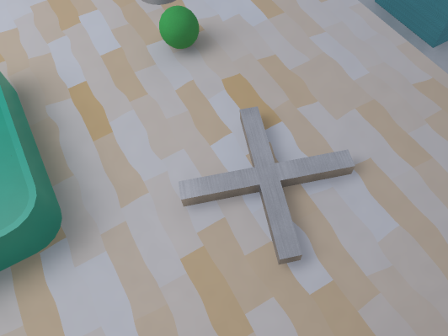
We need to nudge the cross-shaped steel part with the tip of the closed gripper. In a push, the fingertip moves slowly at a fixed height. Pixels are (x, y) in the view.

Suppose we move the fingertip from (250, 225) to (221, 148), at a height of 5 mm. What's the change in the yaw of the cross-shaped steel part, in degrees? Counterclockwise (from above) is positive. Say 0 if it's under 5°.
-34
